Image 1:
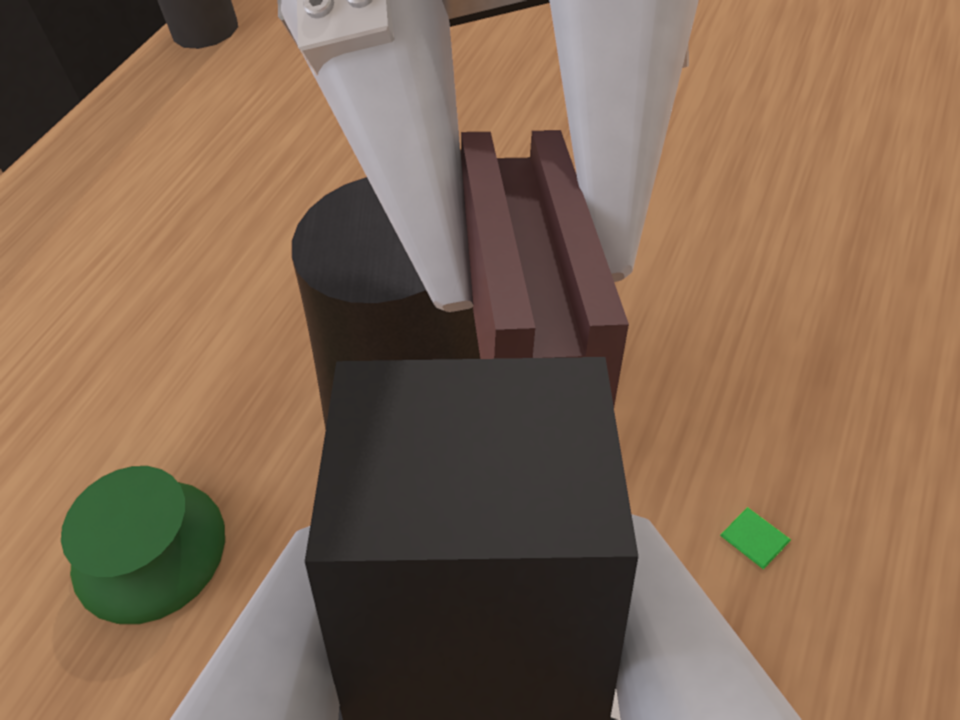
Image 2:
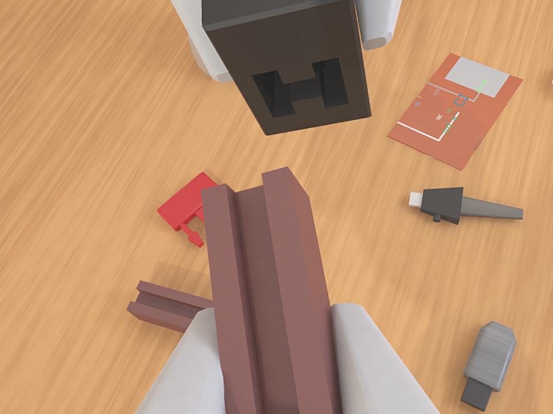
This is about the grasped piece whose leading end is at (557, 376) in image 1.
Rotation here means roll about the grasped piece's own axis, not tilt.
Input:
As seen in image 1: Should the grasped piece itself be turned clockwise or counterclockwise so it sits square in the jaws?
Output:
counterclockwise
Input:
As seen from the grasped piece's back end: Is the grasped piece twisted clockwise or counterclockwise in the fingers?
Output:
counterclockwise
